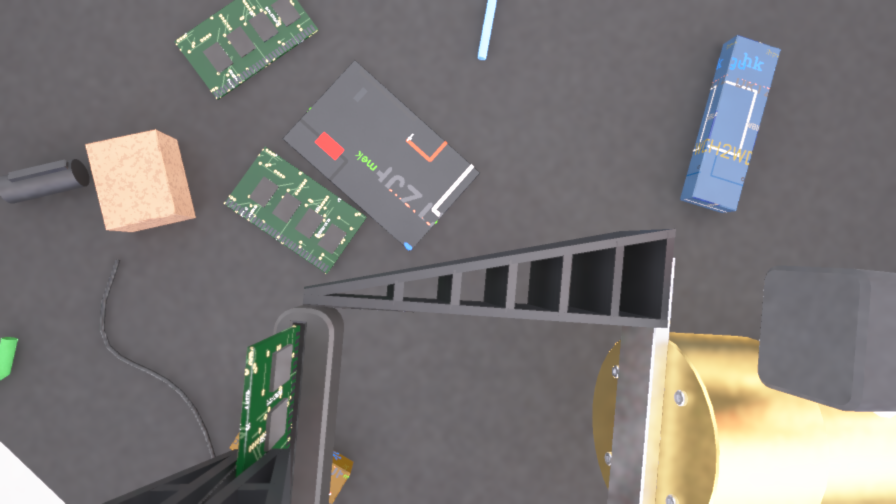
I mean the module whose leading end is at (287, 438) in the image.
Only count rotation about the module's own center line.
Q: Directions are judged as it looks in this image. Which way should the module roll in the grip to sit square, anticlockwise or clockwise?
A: Anticlockwise

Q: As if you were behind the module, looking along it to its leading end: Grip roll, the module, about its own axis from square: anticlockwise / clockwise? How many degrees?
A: 5° clockwise
